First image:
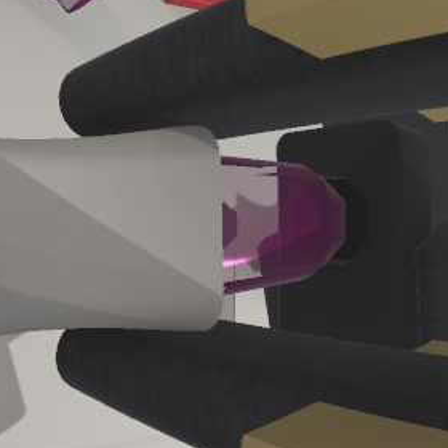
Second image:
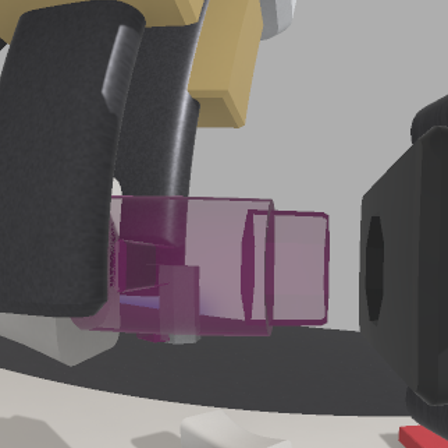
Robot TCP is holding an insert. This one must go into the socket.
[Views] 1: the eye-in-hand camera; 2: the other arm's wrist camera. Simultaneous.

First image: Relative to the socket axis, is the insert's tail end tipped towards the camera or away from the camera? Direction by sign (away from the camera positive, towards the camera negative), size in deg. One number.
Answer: 0

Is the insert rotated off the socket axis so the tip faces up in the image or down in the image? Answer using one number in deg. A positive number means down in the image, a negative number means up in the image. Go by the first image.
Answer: 0
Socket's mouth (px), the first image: (329, 220)
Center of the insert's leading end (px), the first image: (309, 220)
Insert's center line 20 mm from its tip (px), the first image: (228, 224)
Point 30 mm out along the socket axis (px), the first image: (211, 226)
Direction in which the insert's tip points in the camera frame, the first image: [0.80, -0.03, 0.60]
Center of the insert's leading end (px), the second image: (326, 268)
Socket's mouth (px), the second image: (373, 268)
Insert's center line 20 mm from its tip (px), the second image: (184, 265)
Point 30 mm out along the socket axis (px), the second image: (161, 264)
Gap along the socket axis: 7 mm
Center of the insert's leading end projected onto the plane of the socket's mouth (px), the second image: (373, 269)
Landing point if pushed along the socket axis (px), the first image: (329, 220)

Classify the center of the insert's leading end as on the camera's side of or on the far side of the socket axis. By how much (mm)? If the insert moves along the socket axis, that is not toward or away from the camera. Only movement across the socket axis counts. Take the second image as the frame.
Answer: 0 mm
